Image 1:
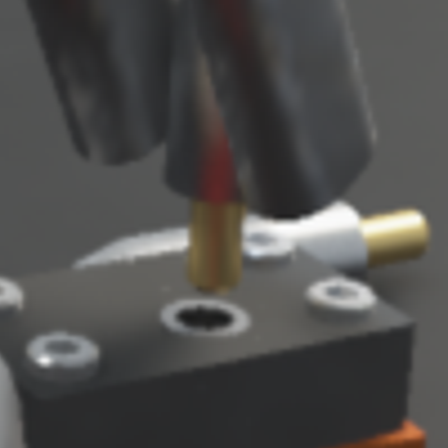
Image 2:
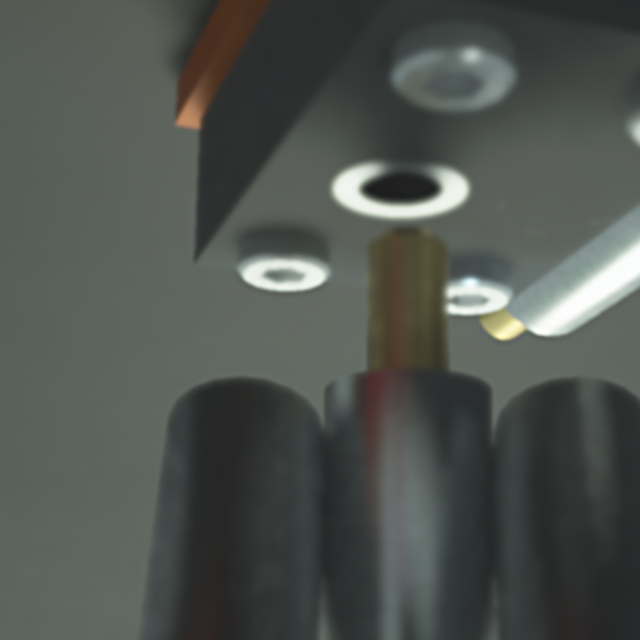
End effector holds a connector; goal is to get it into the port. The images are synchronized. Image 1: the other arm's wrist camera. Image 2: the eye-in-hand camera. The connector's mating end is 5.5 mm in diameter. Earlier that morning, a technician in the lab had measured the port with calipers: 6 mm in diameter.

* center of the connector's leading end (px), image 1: (212, 286)
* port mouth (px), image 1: (205, 318)
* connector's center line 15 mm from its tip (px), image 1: (222, 145)
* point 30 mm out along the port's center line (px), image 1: (224, 32)
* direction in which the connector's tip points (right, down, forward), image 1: [-0.08, 0.91, 0.41]
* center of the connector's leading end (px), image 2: (407, 237)
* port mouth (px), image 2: (400, 189)
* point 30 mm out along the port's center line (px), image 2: (400, 631)
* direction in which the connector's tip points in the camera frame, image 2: [0.00, -0.97, 0.25]
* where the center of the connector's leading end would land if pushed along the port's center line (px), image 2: (407, 199)
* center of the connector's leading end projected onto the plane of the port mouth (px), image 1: (210, 312)
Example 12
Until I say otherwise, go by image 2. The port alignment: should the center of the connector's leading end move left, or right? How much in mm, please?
left, 0.5 mm
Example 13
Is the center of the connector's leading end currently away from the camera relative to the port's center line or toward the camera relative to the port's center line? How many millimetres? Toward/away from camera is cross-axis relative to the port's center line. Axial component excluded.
away, 1.6 mm
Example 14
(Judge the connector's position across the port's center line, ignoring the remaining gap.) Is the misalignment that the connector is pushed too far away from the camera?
Yes
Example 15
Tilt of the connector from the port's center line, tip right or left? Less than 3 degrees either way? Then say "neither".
neither
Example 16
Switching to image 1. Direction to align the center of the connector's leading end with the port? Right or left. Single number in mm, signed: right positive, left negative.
-0.5
